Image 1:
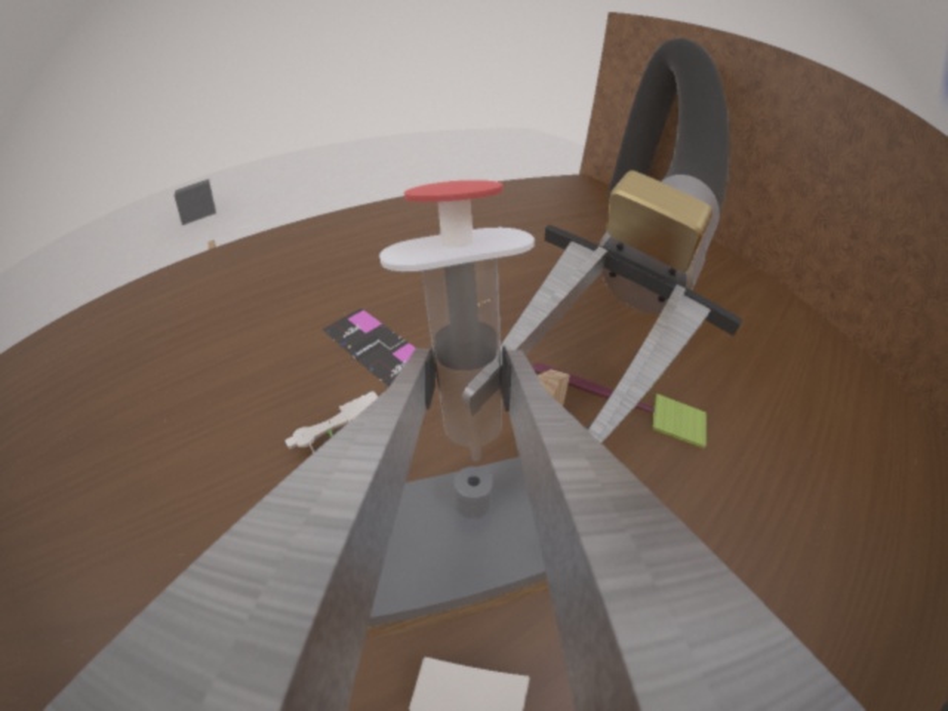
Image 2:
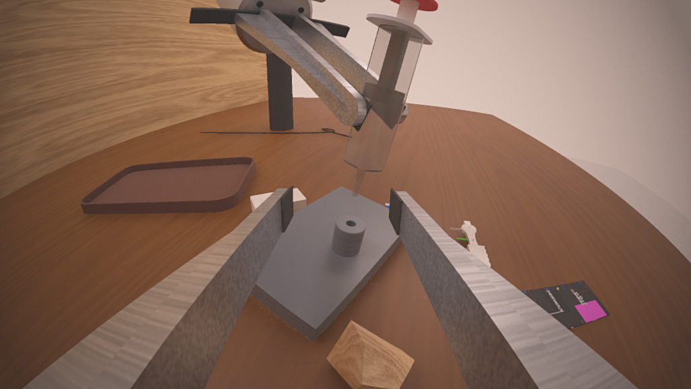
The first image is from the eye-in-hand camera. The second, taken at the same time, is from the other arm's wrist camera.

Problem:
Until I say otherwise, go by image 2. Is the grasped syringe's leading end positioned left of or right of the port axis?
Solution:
left

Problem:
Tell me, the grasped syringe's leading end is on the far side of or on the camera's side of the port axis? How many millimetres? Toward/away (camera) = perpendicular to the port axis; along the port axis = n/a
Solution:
0.8 mm to the far side

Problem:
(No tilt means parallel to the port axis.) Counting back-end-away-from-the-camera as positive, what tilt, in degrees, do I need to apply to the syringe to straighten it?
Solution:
-4 degrees

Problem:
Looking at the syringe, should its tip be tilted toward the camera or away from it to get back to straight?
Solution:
away

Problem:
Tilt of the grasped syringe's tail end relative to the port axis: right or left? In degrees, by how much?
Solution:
4 degrees right

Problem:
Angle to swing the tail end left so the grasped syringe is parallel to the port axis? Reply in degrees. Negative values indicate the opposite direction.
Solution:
4
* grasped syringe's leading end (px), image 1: (476, 458)
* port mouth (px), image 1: (473, 481)
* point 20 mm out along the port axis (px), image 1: (475, 449)
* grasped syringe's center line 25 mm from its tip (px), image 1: (471, 409)
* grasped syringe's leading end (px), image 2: (354, 194)
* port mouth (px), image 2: (351, 223)
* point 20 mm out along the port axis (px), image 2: (358, 190)
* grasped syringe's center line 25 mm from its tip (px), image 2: (368, 148)
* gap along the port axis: 16.8 mm
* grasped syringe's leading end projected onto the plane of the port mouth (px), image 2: (348, 222)
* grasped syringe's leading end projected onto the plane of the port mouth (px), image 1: (474, 484)

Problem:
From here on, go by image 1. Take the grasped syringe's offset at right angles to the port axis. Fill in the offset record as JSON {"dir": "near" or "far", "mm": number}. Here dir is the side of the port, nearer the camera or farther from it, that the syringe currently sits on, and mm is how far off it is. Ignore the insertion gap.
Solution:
{"dir": "near", "mm": 1.7}

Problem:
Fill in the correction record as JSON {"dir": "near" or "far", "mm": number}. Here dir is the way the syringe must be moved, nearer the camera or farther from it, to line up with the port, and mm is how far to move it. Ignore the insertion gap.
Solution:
{"dir": "far", "mm": 1.7}

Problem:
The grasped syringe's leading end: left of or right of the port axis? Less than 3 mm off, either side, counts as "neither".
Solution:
neither
